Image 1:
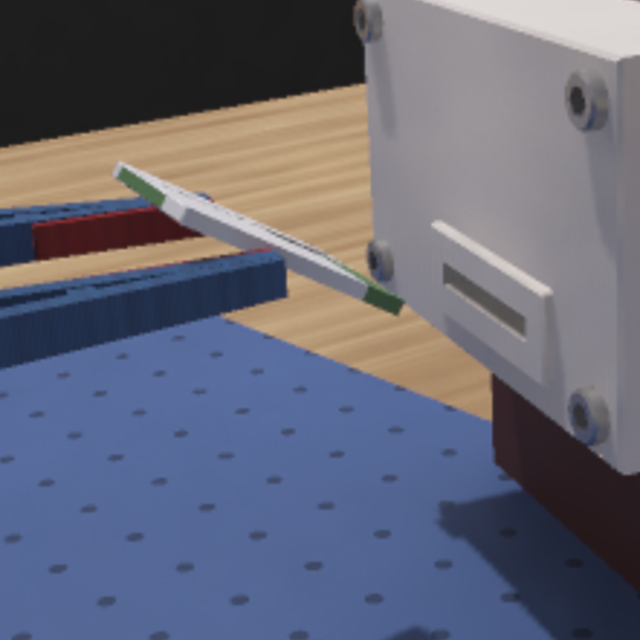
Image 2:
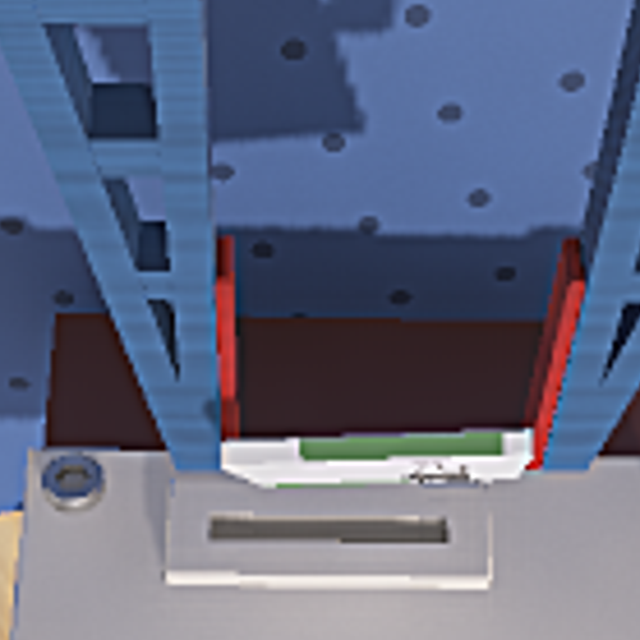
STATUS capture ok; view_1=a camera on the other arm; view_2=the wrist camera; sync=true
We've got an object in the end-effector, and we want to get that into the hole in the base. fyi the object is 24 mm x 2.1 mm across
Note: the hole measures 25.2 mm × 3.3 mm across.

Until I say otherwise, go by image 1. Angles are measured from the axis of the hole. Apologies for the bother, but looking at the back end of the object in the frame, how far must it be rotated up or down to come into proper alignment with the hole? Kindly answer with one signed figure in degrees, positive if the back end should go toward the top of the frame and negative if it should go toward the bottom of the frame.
-27°
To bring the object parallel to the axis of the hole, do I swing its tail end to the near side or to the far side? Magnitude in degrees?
Far side, 18°
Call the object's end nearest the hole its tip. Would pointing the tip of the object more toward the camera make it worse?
No
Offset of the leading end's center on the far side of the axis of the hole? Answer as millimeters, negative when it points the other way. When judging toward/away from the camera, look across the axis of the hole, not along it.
+4
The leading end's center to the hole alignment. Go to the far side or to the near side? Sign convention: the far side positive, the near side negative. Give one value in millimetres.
-4
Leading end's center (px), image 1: (358, 281)
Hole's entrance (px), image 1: (482, 299)
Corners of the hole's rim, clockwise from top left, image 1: (442, 261), (525, 317), (525, 342), (443, 284)
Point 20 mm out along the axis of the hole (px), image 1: (337, 325)
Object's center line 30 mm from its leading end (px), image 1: (161, 196)
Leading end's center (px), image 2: (390, 472)
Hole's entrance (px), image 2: (328, 528)
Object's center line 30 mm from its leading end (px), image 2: (376, 450)
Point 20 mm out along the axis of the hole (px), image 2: (334, 411)
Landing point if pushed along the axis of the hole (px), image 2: (381, 555)
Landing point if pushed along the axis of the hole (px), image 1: (463, 264)
